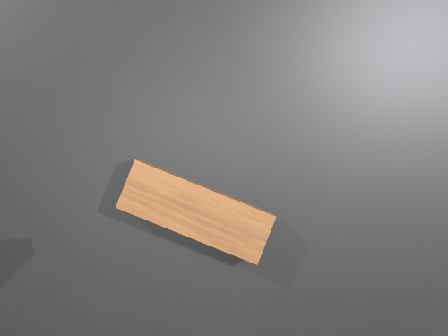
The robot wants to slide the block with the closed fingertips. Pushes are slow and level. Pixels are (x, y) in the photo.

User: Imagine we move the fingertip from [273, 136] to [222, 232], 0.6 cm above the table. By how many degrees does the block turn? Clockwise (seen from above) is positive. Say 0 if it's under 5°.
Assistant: 29
